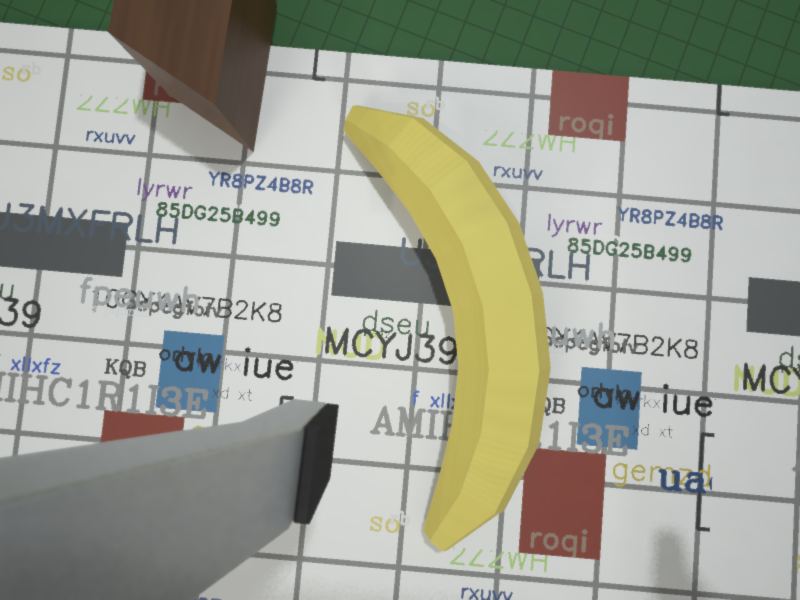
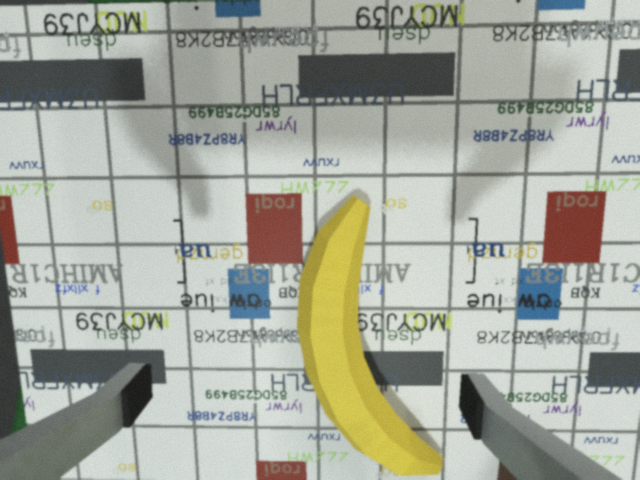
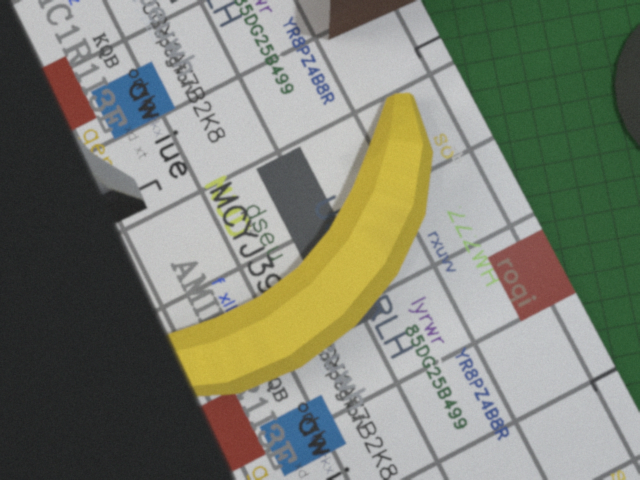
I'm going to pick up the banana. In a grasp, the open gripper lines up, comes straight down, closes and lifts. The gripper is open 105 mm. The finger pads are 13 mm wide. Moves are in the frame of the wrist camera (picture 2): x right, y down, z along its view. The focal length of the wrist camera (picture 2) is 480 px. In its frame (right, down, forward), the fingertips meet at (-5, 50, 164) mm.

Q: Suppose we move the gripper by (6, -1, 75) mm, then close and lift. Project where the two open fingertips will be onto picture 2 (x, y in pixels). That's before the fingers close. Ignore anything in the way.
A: (217, 334) and (428, 340)

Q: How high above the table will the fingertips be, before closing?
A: 27 mm

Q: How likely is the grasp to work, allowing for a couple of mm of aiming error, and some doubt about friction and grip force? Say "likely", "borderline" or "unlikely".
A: borderline
